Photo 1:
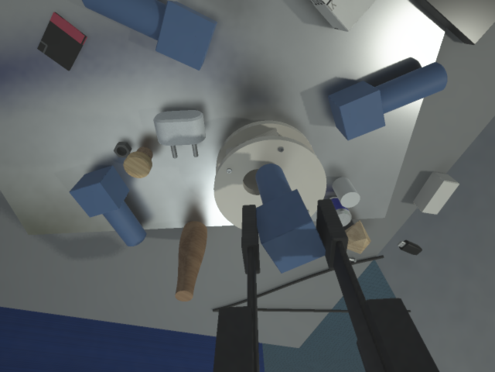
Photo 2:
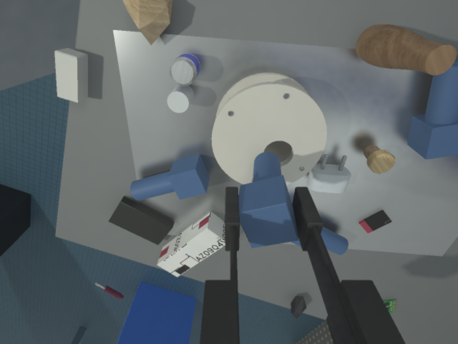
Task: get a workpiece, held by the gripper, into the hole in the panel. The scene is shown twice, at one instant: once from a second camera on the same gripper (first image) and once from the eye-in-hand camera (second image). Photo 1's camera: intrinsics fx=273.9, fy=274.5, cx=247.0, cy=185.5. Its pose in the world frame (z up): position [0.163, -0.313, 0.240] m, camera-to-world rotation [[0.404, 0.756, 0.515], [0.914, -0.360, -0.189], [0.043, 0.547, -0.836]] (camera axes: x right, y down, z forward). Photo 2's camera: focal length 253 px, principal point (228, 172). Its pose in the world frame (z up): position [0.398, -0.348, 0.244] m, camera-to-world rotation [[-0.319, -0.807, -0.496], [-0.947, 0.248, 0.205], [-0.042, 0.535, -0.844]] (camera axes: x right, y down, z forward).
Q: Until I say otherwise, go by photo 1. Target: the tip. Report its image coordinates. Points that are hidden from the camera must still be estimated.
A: (269, 174)

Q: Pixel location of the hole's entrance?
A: (258, 182)

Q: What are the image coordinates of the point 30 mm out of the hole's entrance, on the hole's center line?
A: (261, 203)

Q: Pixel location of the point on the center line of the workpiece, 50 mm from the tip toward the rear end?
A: (282, 212)

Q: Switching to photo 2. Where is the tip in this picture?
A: (267, 162)

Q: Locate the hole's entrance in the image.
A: (278, 154)

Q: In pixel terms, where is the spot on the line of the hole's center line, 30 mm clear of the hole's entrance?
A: (282, 172)

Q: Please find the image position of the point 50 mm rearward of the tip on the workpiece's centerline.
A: (267, 195)

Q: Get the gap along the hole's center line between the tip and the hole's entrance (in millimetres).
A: 2.0 mm

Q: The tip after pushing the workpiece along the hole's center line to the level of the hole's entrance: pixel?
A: (266, 161)

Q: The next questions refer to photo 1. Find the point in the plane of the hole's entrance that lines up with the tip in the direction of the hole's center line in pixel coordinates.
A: (268, 173)

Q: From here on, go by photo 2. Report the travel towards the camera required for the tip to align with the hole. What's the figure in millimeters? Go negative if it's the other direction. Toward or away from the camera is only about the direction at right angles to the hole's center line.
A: 4.8

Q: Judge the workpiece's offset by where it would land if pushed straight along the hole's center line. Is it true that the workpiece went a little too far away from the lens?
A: Yes

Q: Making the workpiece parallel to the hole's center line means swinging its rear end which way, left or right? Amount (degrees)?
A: right, 4.1 degrees

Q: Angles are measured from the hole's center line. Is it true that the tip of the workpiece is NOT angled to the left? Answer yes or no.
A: yes

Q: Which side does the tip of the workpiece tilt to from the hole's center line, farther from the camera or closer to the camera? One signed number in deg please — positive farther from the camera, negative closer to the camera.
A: 2.2
